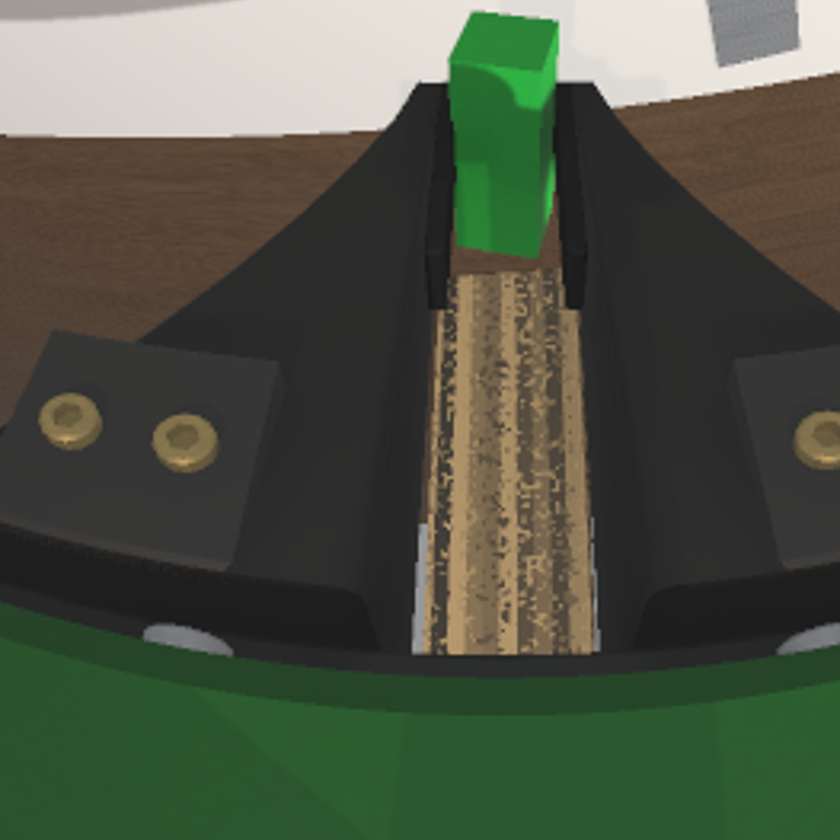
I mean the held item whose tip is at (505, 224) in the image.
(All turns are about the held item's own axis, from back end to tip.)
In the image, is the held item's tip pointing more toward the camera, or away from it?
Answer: away

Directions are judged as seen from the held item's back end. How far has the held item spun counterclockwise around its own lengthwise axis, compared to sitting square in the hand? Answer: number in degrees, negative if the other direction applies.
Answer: -13

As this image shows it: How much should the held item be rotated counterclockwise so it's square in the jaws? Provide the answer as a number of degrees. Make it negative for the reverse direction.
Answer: 13

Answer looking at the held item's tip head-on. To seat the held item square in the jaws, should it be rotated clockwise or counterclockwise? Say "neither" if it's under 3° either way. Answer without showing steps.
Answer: clockwise
